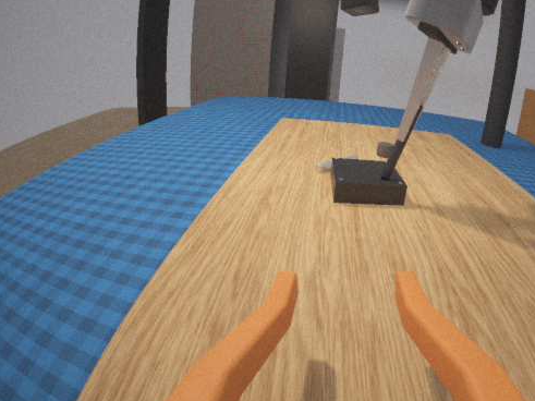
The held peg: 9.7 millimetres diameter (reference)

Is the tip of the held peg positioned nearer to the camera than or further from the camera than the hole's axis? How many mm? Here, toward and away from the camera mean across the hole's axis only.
Unclear from this view: probably between 2.0 mm nearer and 11.0 mm further. A closer look or another angle would help.
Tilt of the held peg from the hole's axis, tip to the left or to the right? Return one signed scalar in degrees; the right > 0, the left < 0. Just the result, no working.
-16.0
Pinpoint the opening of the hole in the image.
(385, 178)
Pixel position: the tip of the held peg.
(384, 176)
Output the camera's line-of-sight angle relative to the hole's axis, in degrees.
69.3°
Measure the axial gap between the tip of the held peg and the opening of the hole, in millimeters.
2.3 mm
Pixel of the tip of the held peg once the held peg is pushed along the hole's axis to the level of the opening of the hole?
(384, 178)
